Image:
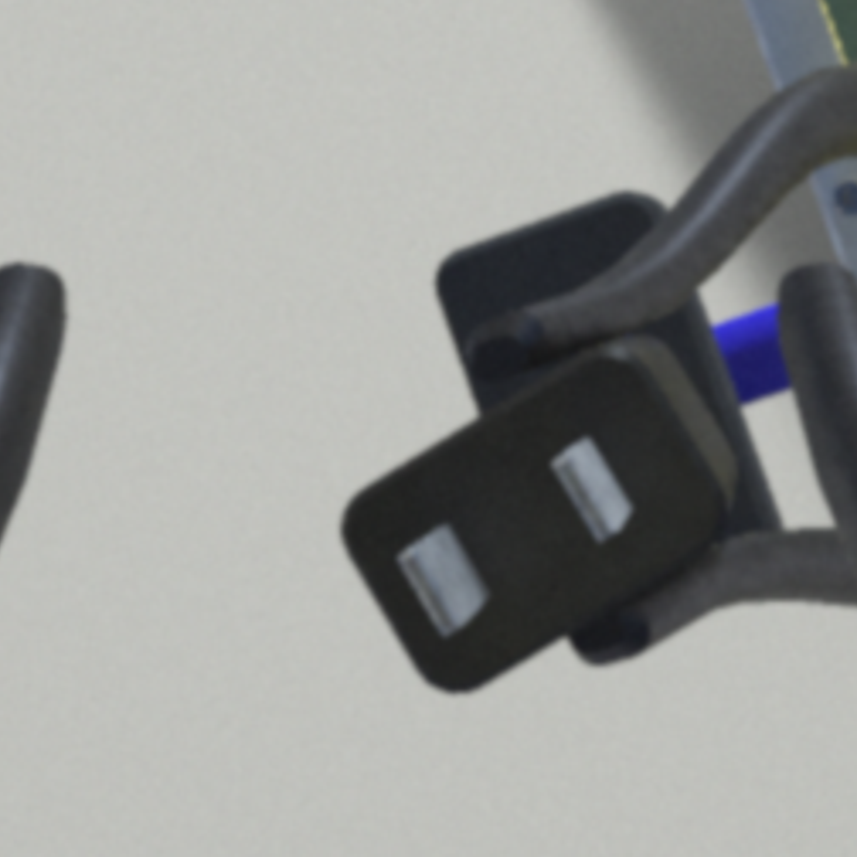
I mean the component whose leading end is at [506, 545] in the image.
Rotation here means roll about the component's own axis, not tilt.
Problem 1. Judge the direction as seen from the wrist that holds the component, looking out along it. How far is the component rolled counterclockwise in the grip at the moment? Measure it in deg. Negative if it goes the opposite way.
-12.0

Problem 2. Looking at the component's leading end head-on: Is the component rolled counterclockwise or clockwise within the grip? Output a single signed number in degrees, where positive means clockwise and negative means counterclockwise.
-12.0

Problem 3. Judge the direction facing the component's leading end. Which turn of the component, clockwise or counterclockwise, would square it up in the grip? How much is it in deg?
Clockwise, 12.0°
